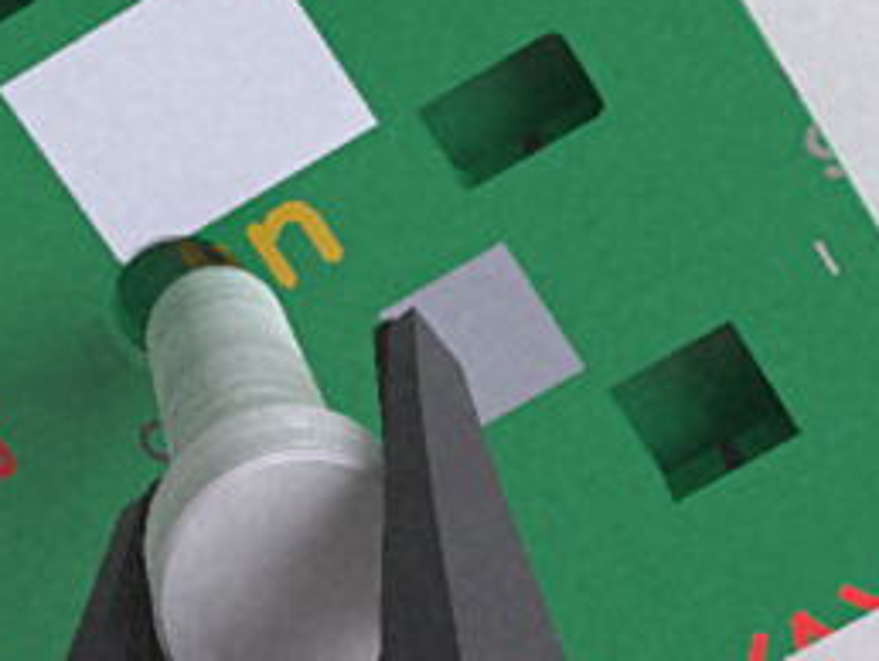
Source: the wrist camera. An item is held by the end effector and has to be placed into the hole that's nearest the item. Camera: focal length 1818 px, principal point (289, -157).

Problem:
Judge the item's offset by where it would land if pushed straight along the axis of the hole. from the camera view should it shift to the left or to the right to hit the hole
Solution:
to the left
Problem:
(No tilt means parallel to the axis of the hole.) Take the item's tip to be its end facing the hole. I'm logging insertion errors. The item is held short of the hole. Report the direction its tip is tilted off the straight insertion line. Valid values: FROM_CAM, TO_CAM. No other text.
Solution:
FROM_CAM
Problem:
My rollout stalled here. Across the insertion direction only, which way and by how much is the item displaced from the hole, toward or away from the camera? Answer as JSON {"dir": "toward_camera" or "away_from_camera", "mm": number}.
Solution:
{"dir": "toward_camera", "mm": 3}
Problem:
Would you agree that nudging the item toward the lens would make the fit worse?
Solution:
Yes
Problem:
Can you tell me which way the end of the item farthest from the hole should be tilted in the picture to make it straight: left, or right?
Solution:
Left
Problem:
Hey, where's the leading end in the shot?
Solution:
(216, 335)
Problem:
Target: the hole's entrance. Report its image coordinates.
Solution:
(179, 305)
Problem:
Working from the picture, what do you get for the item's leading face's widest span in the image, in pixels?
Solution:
141
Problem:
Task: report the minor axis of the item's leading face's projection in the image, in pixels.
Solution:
134
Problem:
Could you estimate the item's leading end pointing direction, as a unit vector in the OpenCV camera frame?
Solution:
[-0.14, -0.05, 0.99]
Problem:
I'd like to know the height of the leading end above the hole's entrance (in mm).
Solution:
11
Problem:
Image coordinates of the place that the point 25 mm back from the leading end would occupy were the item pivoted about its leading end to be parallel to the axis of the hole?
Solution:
(205, 490)
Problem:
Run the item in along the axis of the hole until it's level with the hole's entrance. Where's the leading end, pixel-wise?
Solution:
(219, 281)
